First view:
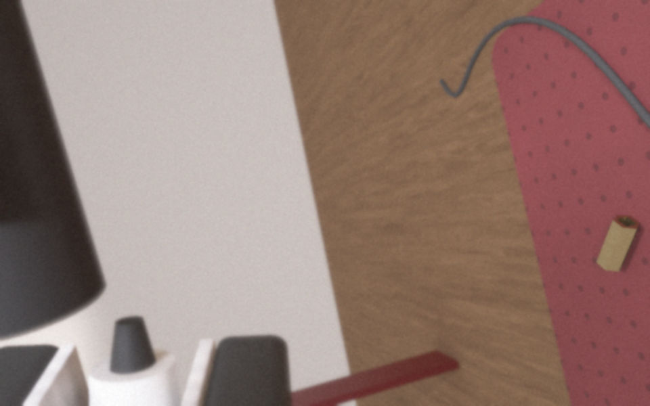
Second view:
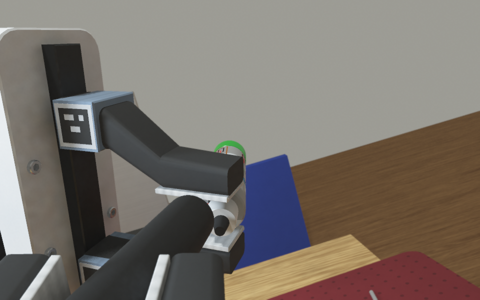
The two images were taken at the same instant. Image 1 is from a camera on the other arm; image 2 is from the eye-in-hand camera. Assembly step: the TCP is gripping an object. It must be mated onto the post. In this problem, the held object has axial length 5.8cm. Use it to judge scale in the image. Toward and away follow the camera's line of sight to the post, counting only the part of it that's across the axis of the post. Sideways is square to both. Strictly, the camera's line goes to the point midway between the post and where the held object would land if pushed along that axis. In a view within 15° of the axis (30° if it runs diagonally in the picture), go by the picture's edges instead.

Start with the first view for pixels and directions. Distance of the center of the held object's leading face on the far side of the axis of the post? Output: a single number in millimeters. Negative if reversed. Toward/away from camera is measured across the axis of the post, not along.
-4.7
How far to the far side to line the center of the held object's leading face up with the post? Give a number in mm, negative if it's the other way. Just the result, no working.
4.7
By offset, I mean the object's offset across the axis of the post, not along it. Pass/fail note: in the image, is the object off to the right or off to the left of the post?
Off to the left
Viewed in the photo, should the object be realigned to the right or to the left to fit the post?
Right
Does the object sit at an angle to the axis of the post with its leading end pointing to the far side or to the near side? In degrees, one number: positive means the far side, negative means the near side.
3
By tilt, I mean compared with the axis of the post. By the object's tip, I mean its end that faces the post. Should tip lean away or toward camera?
toward
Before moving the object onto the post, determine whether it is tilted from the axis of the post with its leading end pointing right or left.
right
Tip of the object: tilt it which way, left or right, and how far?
10° to the left
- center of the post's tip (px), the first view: (129,320)
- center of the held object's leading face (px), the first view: (33,308)
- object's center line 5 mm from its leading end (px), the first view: (18,265)
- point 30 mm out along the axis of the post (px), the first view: (107,72)
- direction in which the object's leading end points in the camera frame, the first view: [0.17, 0.95, 0.24]
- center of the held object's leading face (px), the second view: (190,218)
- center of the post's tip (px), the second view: (219,231)
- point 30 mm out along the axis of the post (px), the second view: (211,293)
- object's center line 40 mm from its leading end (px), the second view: (135,286)
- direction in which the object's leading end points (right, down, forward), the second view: [0.14, -0.16, 0.98]
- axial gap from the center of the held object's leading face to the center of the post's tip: 4.5 mm
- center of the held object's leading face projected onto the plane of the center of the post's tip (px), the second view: (192,212)
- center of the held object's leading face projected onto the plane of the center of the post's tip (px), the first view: (38,349)
